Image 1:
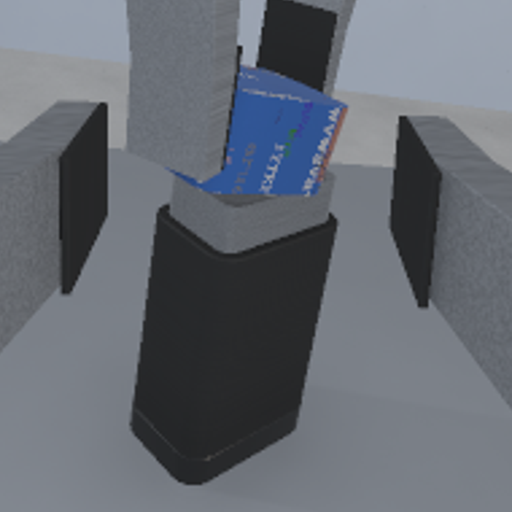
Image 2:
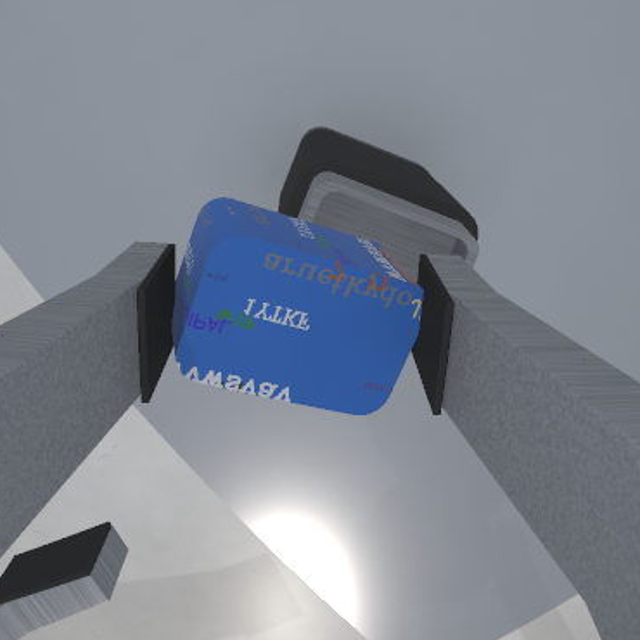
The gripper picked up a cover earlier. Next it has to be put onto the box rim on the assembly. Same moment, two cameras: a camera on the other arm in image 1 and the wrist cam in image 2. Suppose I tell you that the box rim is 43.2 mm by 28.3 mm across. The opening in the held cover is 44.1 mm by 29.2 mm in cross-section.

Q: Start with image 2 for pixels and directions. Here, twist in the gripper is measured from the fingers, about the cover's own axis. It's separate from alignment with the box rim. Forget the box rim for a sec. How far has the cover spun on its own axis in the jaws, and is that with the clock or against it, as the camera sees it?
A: 19 degrees with the clock
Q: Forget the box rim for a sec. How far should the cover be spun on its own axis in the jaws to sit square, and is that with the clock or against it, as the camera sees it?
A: 19 degrees against the clock
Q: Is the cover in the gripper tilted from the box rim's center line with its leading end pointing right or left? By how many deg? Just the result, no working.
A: Left, 12 degrees
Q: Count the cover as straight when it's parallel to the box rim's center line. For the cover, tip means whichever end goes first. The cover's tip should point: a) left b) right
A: b
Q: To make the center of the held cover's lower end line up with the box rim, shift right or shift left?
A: Right
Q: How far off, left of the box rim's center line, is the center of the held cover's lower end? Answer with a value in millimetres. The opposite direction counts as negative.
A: 23.7
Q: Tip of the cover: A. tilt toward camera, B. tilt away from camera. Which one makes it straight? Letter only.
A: B
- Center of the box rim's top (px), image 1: (257, 172)
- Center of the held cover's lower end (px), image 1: (229, 169)
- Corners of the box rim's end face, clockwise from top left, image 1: (168, 166), (277, 141), (341, 178), (232, 210)
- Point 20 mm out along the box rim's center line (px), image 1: (267, 108)
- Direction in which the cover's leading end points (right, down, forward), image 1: [-0.32, 0.94, 0.14]
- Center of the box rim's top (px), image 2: (381, 262)
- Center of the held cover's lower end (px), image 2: (280, 283)
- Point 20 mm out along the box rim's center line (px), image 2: (390, 290)
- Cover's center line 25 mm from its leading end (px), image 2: (306, 333)
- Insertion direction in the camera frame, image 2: [-0.01, -0.24, 0.97]
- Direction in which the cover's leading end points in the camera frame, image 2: [-0.23, -0.31, 0.92]
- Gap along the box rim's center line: 9.8 mm
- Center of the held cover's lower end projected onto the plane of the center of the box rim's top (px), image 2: (282, 270)
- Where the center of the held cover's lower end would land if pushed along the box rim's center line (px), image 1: (223, 203)
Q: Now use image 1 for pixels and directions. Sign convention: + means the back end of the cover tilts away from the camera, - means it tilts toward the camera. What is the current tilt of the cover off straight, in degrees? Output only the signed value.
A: +10
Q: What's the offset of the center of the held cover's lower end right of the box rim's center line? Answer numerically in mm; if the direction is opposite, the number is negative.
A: -7.8
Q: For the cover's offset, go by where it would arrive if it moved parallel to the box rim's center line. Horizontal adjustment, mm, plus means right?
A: 7.8 mm
